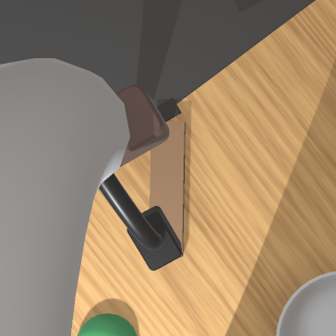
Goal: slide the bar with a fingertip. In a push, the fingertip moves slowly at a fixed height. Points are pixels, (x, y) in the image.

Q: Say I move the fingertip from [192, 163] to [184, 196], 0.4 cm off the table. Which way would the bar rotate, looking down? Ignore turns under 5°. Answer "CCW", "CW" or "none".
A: none
